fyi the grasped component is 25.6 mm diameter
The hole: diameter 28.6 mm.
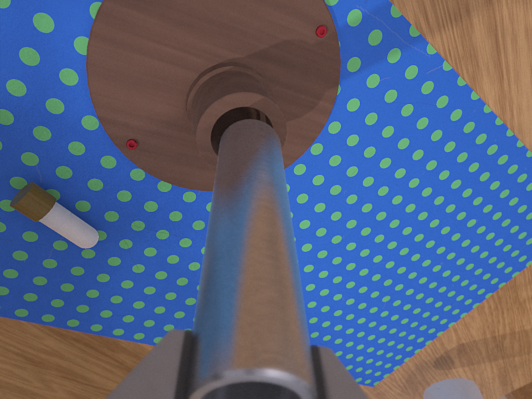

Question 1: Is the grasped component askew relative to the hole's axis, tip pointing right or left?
Right

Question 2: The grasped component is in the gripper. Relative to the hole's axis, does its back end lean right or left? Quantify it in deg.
Left, 10°

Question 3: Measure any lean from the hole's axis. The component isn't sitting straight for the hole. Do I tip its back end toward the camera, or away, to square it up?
Away

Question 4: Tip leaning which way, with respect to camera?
Away from the camera.

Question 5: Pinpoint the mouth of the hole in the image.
x=242, y=137

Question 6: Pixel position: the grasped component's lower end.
x=250, y=147

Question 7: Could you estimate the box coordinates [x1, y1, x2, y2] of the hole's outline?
[210, 106, 273, 164]

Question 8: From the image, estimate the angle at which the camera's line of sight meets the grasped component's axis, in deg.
27°

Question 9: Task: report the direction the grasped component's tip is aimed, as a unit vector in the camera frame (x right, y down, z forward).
[-0.03, -0.58, 0.82]

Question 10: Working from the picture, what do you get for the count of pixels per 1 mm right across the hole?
2.2

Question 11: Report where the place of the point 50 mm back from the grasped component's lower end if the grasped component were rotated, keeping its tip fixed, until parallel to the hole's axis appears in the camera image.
x=282, y=222

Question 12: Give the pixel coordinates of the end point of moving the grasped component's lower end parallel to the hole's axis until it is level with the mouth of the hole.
x=245, y=135
